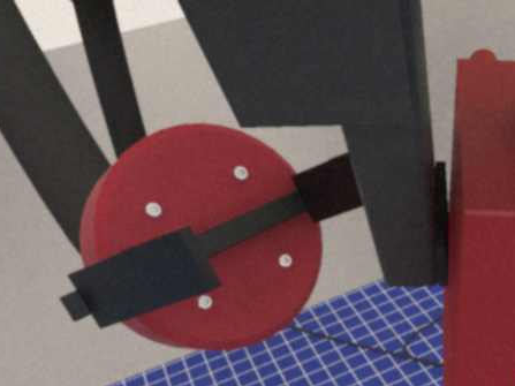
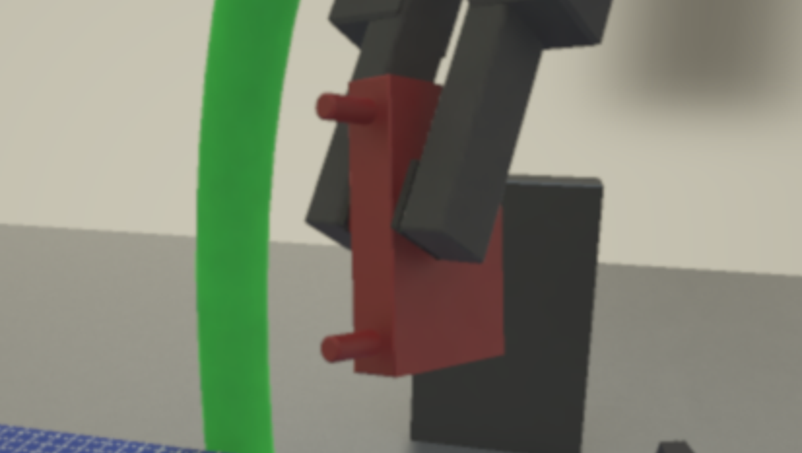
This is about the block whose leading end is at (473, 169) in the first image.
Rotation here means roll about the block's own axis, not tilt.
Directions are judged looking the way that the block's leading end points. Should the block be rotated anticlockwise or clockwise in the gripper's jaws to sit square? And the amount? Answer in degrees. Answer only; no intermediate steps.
4 degrees anticlockwise

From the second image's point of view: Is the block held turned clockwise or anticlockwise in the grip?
anticlockwise
